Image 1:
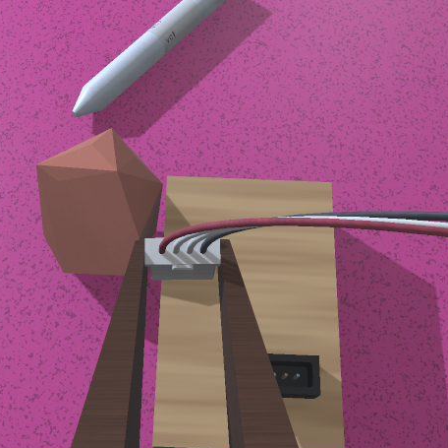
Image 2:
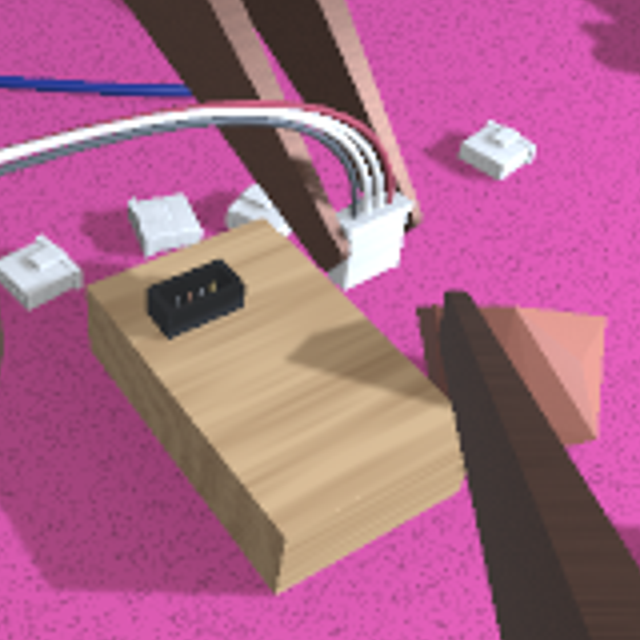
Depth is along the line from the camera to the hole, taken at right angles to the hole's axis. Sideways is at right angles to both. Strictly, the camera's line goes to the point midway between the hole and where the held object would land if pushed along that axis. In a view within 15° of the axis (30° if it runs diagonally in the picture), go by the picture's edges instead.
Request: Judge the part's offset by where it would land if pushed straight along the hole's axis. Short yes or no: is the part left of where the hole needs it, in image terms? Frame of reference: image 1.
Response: Yes
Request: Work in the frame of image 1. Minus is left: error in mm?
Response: -31.3 mm
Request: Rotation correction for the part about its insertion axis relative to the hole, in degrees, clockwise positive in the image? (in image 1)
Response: +2.8
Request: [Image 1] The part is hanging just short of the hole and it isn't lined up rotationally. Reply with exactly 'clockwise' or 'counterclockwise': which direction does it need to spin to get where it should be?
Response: clockwise
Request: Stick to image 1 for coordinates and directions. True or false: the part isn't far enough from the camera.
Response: False
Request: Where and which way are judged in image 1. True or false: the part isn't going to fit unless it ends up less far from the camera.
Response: True
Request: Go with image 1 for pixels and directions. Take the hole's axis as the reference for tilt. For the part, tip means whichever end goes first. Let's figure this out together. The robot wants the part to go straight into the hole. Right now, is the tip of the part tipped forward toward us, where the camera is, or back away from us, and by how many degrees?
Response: Back away from us, 4.9 degrees.
